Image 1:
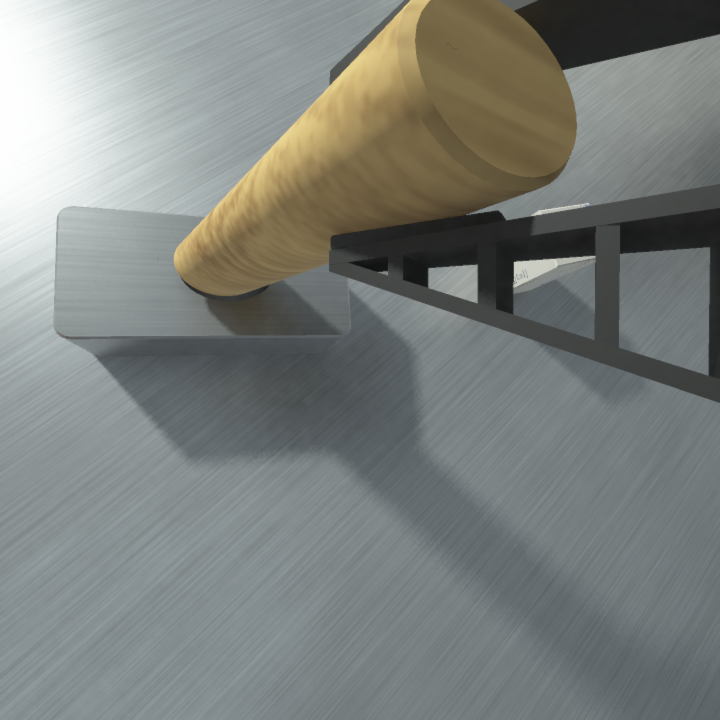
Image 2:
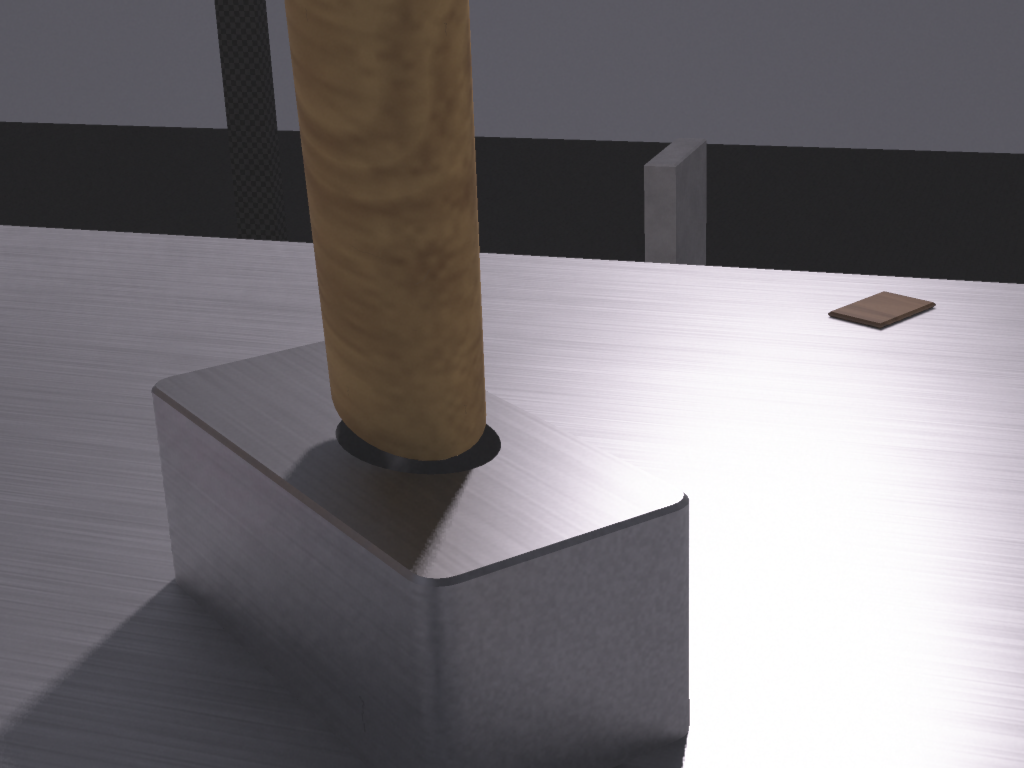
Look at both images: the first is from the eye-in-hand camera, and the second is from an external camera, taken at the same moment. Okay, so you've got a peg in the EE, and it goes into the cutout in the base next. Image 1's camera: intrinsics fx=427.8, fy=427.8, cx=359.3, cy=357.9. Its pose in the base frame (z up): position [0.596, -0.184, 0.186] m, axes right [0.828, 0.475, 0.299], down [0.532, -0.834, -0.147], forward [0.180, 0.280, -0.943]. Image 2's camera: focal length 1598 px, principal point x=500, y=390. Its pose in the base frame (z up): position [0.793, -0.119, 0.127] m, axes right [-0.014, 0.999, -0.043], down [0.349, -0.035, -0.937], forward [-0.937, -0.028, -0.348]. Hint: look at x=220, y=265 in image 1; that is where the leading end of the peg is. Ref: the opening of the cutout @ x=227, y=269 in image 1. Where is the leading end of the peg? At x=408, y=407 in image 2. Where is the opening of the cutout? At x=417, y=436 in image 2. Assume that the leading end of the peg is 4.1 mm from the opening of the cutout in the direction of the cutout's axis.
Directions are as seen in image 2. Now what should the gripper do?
Swing the peg's upper end 18° away from the viewer, pivoting on its tip. Move the peg 1.1 mm to the right and 2.0 mm toward the viewer. Then guide it straight in.
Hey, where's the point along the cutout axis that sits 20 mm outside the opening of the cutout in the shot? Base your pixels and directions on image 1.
x=228, y=247
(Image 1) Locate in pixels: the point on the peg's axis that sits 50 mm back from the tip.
x=279, y=230
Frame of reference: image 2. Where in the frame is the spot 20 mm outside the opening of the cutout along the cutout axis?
x=408, y=311
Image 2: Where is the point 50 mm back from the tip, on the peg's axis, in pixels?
x=384, y=114
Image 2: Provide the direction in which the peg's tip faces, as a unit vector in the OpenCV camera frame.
[0.03, 0.78, 0.62]
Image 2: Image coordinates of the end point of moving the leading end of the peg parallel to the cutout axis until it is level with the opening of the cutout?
x=409, y=432
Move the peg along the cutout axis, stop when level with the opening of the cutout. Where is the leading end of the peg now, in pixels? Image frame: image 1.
x=220, y=269
